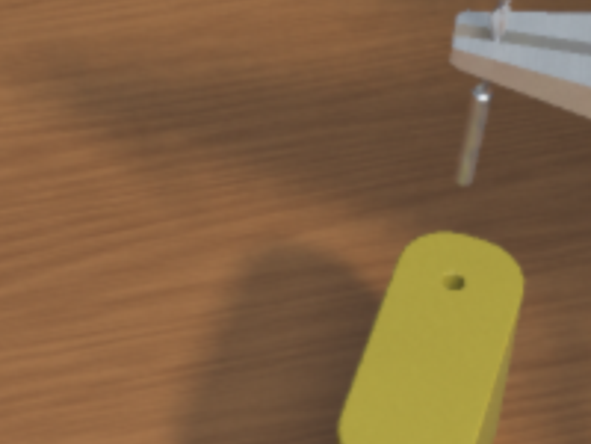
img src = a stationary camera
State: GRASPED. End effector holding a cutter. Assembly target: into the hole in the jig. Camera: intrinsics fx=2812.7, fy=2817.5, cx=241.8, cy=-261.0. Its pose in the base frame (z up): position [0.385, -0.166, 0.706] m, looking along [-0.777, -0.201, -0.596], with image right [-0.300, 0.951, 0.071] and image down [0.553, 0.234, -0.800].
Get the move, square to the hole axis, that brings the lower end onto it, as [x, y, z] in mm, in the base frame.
[-0.6, 1.3, 0.0]
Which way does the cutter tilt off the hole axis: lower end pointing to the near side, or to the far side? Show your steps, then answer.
If it were straight, the cutter would be seen about 45° from end-on
It's seen about 44° from end-on
Its top leans 45 - 44 = 1° to the near side, so its lower end points to the far side
Answer: far side
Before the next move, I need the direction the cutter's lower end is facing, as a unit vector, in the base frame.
[-0.02, -0.04, -1.00]
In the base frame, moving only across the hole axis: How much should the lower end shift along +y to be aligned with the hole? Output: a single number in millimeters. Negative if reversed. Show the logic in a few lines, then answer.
Move right ≈ 1.4 mm, along [-0.12, 0.99, 0.00]
Move to the far side ≈ 0.4 mm, along [-0.99, -0.12, 0.00]
y: 1.4 × 0.99 + 0.4 × -0.12 = 1.3 mm
Answer: 1.3
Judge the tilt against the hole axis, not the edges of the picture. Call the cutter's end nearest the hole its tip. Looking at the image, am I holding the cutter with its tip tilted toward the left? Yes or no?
Yes
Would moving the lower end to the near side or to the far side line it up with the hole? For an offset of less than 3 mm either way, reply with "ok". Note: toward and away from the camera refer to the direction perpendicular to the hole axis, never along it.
ok
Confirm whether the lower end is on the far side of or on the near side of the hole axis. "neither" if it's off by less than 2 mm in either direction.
neither
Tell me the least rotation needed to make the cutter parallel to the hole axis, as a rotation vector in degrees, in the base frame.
[2, -1, 0]
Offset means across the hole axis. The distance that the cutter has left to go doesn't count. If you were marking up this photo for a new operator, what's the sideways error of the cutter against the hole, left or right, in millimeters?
Left, 1.4 mm
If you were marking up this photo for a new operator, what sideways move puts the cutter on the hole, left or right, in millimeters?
Right, 1.4 mm
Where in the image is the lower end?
[462, 179]
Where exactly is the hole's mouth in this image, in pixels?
[453, 281]
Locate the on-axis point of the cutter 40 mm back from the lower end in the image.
[498, 18]
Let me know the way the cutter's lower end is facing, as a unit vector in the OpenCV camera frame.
[-0.10, 0.78, 0.62]
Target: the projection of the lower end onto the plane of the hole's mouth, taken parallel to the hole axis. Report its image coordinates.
[445, 281]
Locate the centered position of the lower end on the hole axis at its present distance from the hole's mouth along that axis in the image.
[470, 179]
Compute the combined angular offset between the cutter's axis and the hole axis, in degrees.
3°
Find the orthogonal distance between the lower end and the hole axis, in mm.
1.4 mm
